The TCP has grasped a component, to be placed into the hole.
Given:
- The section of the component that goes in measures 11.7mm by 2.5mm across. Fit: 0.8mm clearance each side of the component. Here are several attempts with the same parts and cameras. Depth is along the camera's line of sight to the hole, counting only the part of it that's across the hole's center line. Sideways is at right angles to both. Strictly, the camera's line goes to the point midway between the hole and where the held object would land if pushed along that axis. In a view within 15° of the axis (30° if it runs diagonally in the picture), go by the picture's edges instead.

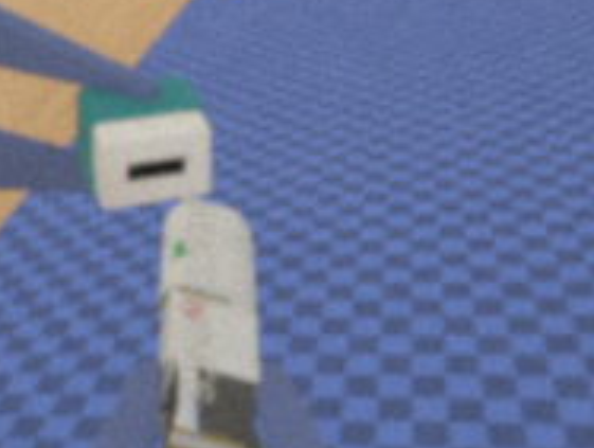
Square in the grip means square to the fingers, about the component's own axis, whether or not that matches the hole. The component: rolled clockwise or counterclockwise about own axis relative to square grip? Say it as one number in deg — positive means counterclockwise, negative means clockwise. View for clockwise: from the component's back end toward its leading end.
-17
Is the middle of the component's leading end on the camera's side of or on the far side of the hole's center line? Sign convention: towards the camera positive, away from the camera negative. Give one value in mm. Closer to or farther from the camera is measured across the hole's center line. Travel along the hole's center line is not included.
-2.9
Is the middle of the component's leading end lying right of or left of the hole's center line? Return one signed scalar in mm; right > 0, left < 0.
+5.7

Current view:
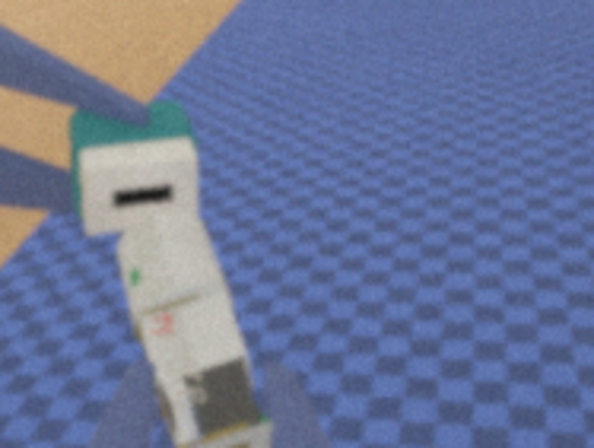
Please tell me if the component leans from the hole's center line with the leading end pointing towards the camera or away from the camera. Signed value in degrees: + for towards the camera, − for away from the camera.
-1
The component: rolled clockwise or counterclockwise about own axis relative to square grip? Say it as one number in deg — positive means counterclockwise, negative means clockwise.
+11
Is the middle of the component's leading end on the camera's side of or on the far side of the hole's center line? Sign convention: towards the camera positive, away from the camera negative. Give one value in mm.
+3.2
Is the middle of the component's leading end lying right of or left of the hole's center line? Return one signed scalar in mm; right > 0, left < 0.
+1.1

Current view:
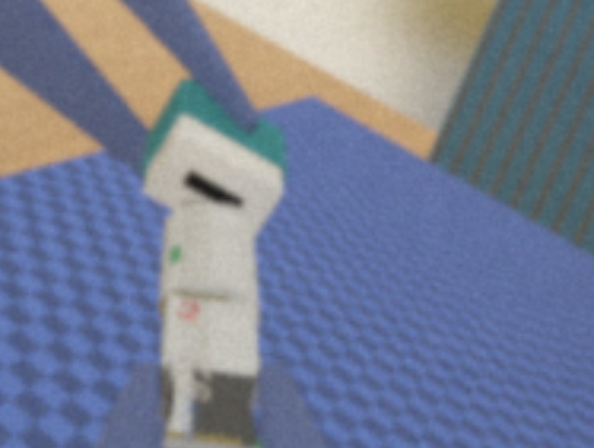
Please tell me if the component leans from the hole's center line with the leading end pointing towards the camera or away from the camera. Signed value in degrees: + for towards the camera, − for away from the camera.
+3
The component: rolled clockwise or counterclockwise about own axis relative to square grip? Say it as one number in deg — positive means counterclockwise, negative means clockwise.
-8
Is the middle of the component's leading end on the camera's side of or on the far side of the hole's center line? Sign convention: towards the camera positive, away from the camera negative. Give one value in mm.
-1.7
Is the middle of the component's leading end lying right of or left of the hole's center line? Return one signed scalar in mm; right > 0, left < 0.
-0.7

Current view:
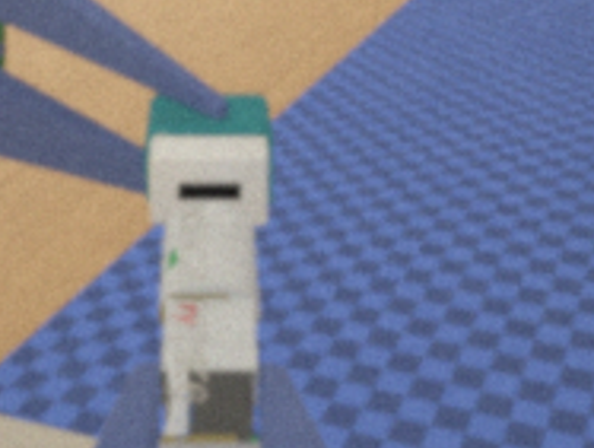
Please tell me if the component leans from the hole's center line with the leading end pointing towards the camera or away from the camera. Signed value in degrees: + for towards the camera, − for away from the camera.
0
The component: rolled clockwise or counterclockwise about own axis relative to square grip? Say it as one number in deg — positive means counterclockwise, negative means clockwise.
0
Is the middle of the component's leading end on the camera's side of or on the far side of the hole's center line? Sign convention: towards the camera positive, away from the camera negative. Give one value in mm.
0.0
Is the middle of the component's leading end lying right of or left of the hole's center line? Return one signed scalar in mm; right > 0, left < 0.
0.0

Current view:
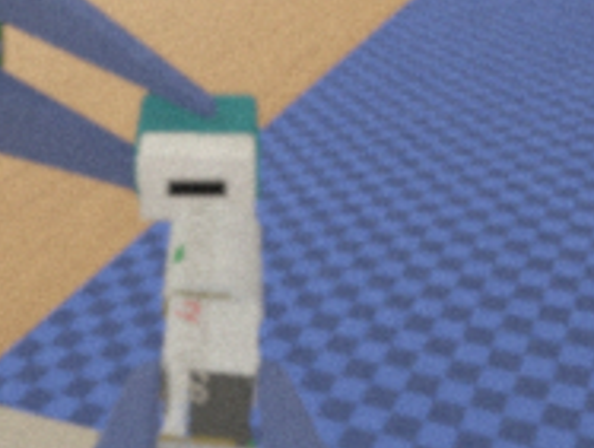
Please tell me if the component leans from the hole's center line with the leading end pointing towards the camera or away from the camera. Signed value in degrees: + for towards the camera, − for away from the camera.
+1
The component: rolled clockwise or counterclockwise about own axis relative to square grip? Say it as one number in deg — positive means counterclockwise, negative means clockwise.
-4
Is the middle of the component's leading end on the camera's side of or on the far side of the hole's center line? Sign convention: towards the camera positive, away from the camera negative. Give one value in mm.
+2.8
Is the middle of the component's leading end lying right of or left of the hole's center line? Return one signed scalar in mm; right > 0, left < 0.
+4.2

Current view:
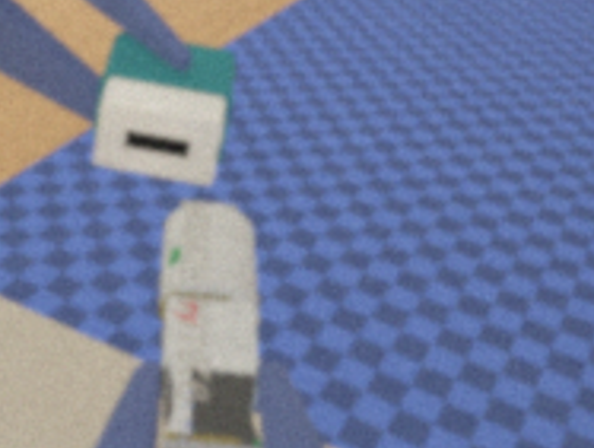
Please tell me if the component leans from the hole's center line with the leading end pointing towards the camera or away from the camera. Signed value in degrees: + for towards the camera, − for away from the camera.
-7
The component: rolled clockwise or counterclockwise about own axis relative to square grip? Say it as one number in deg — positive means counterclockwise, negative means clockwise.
-5
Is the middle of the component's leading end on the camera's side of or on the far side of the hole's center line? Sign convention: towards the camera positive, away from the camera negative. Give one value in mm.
-11.6
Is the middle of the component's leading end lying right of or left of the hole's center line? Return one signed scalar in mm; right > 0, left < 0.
+12.2
